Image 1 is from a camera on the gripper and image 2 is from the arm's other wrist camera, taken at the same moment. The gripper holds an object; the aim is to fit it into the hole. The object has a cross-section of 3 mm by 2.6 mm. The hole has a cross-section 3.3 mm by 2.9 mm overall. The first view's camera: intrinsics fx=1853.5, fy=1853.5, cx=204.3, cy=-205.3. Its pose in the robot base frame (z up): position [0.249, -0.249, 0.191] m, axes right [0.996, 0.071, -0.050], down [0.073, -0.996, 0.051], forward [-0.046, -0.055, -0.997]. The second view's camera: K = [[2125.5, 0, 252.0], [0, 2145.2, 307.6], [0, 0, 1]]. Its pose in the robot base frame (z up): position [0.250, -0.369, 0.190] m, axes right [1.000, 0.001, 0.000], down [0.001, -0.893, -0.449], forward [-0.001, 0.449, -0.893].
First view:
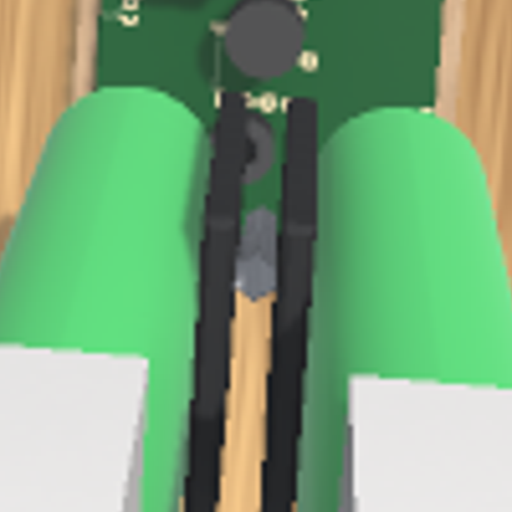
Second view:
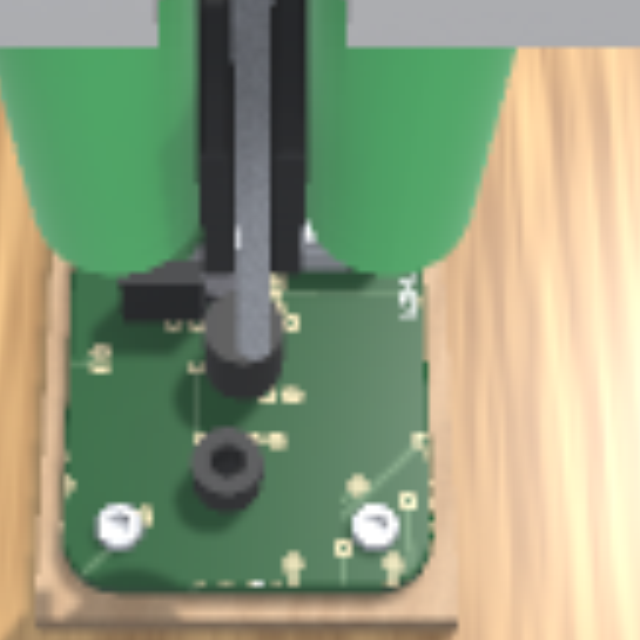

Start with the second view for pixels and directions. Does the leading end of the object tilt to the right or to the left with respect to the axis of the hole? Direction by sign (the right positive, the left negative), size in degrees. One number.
0
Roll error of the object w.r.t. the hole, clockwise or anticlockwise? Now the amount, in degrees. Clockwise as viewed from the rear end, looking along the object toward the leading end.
Unclear from this view: probably between 28° clockwise and 11° anticlockwise. I'd look again from closer, or from another side.
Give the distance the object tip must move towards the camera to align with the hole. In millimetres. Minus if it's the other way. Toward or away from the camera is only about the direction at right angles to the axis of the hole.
0
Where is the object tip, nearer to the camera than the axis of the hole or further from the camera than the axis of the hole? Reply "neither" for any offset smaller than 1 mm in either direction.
neither
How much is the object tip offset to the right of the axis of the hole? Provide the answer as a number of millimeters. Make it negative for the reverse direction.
2
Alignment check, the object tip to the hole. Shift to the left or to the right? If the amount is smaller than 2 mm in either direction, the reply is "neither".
left
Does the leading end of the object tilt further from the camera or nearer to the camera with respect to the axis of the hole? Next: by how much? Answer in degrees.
12° nearer
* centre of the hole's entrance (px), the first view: (241, 151)
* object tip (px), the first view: (261, 224)
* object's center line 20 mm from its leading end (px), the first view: (259, 246)
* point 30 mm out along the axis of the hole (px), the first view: (230, 240)
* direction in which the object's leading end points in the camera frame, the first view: [0.04, 0.15, 0.99]
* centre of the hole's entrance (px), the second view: (227, 460)
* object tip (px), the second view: (254, 347)
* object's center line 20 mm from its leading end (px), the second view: (253, 181)
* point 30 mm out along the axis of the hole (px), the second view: (223, 312)
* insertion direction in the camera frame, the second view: [0.00, 0.45, 0.89]
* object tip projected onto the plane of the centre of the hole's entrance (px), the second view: (254, 462)
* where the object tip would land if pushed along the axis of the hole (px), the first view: (266, 155)
